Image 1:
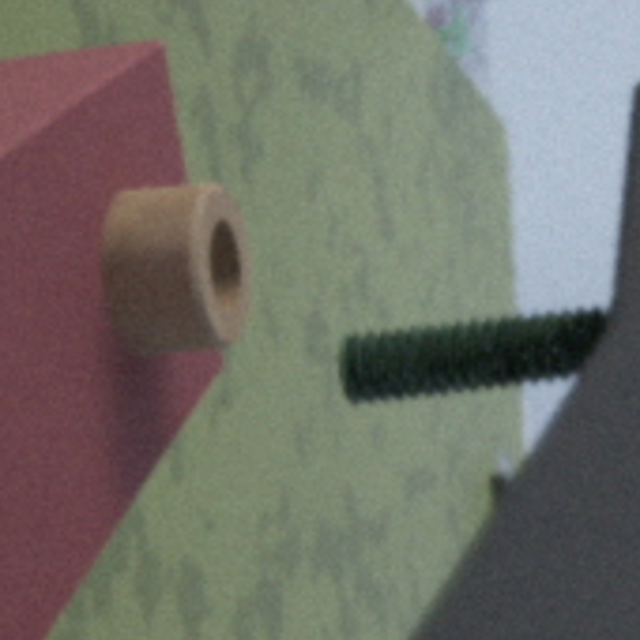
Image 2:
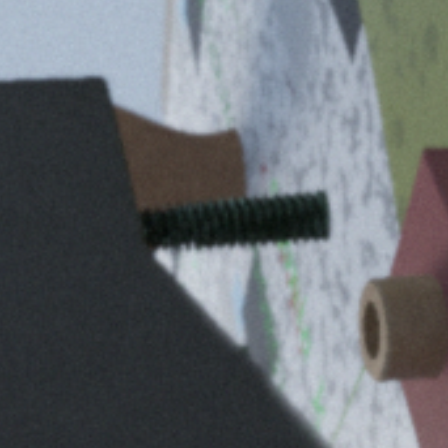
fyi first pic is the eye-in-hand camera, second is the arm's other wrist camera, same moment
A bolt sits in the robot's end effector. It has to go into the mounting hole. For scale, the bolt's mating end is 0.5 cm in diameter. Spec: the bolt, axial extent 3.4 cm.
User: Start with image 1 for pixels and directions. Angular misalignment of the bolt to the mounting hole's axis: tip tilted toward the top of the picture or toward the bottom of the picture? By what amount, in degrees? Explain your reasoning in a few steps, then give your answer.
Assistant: Tip at (347, 370)
10 mm back along its center line: (496, 352)
If it were straight, that would be at (497, 360)
The difference has a component of 8.1 px toward the top of the picture
At about 15.48 px/mm, that's 8.1 / 15.48 = 0.5 mm
Its tail end leans asin(0.5 / 10) = 3° that way, so its tip points toward the bottom of the picture
Answer: down, 3°
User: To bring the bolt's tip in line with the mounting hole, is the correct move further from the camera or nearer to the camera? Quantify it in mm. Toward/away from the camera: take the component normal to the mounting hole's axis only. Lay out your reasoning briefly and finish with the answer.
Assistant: Image 1: tip at (347, 370), mounting hole at (225, 265)
Image 2: tip at (326, 215), mounting hole at (371, 330)
Let g be the gap along the axis, d the offset away from image 1's camera, and s the offset downward in image 1
s ≈ 7.1 mm
In image 1 it looks 7.5 mm out along the axis: 0.94 g + 0.33 d - 0.01 s = 7.5
In image 2 it looks -10.8 mm across the axis (down is positive): -0.96 d - 0.29 s = -10.8
Solving: g = 4.9 mm, d = 9.1 mm
Answer: nearer, 9.1 mm
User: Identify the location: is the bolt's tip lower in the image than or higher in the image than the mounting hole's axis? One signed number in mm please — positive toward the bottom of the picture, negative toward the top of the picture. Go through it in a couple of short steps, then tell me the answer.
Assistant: Tip at (347, 370), mounting hole at (225, 265)
Gap along the axis ≈ 4.8 mm
Pushed straight in, it lands at (277, 374)
Its miss has a component of 111.9 px toward the bottom of the picture
Scale that way ≈ 15.8 px/mm
Offset = 111.9 / 15.8 = 7.1 mm
Answer: +7.1
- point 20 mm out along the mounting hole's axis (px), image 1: (552, 241)
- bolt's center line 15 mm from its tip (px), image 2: (164, 229)
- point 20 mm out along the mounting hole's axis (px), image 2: (164, 344)
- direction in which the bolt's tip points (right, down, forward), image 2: [0.99, -0.08, -0.09]
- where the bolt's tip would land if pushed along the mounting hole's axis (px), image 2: (375, 212)
